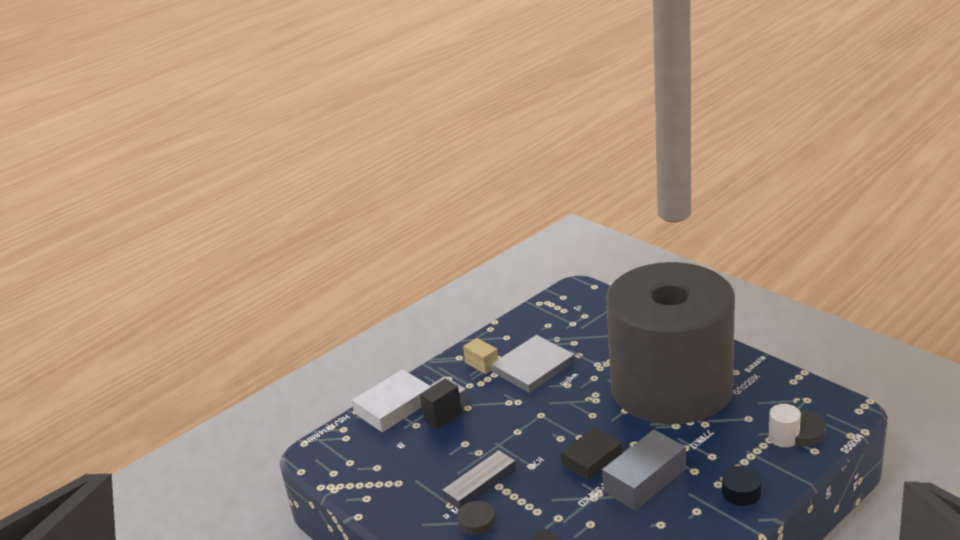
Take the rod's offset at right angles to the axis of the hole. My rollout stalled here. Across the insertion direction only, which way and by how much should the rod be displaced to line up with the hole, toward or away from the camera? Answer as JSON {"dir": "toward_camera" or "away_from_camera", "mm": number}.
{"dir": "toward_camera", "mm": 1.7}
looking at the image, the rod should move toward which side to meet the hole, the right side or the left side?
the left side
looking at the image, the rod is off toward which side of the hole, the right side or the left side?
the right side
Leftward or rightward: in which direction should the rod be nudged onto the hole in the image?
Leftward
